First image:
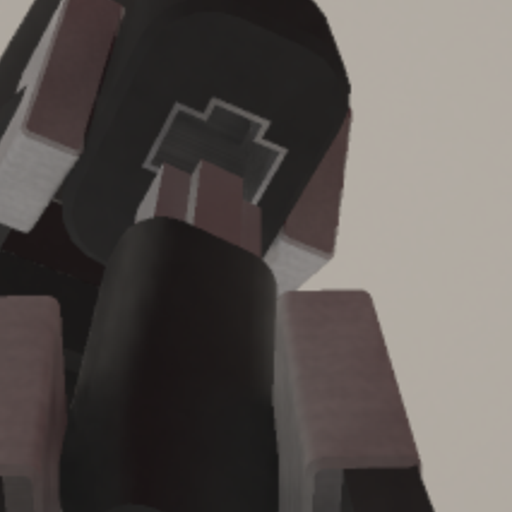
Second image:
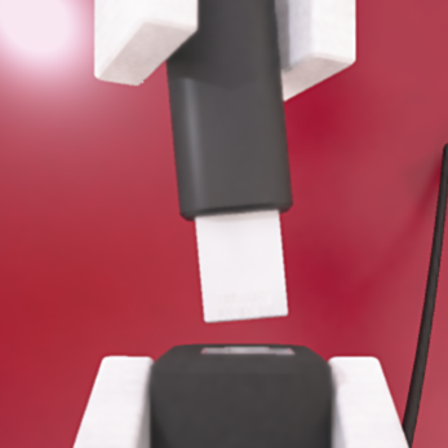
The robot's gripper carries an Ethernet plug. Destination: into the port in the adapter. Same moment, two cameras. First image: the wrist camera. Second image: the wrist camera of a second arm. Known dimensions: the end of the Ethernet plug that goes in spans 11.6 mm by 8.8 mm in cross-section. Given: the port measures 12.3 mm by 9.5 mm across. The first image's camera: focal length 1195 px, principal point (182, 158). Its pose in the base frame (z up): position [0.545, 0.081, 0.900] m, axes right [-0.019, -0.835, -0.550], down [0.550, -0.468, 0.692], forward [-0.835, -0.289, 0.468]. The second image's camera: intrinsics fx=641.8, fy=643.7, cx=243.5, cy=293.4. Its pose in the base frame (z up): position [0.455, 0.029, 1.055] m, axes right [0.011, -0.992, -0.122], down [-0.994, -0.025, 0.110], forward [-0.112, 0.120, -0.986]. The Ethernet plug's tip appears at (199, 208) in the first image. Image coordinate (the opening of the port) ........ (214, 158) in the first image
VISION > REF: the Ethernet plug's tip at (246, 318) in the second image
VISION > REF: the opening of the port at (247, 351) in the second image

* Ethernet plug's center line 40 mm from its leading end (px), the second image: (221, 41)
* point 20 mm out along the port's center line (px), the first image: (225, 253)
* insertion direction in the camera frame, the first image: [-0.03, -0.46, 0.89]
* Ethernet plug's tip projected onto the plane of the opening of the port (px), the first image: (197, 185)

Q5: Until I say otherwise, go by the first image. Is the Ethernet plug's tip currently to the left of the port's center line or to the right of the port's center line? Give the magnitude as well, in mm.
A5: left, 2 mm
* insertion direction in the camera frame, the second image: [0.00, 1.00, -0.01]

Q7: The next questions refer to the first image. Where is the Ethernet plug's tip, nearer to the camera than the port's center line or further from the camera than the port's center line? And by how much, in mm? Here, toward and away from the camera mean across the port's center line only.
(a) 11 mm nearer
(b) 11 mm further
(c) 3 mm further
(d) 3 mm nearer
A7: c

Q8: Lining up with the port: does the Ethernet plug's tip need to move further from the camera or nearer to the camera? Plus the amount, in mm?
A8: nearer, 3 mm

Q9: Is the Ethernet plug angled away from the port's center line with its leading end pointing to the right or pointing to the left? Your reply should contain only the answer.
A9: right

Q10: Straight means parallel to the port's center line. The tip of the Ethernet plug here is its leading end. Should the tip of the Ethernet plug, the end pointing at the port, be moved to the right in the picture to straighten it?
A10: No
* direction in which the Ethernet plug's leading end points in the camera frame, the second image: [0.09, 1.00, 0.02]
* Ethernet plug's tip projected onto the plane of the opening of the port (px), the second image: (246, 353)
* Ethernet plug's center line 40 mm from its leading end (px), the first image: (170, 451)
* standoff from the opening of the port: 5 mm
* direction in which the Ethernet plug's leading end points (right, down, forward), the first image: [0.07, -0.43, 0.90]

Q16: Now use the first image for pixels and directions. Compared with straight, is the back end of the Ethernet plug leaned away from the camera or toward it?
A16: Toward the camera

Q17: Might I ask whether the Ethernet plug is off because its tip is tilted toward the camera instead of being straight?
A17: No
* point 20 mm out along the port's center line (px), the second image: (247, 218)
